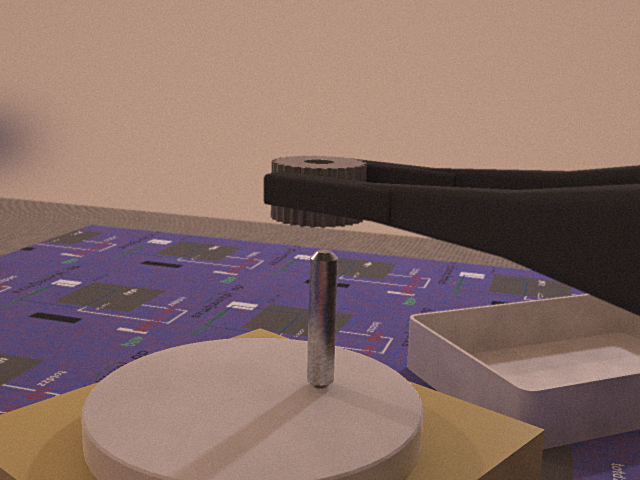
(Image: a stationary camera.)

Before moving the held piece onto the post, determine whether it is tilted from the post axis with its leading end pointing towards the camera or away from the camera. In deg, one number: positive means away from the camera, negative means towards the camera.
0

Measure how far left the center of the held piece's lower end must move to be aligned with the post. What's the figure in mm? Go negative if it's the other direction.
-1.9

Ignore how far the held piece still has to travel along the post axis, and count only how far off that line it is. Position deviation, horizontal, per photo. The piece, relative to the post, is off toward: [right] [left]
Left

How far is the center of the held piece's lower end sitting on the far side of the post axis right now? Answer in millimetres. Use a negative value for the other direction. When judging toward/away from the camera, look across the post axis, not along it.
-3.0

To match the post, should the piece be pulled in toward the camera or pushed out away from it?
Pushed out
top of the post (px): x=324, y=251
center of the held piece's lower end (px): x=317, y=217
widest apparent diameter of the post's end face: 15 px
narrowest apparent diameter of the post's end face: 4 px
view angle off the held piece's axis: 78°
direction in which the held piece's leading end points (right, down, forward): [-0.03, 0.97, 0.23]
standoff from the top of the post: 9.5 mm
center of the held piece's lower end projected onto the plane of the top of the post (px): x=316, y=254
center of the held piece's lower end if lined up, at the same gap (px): x=325, y=215
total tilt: 0°
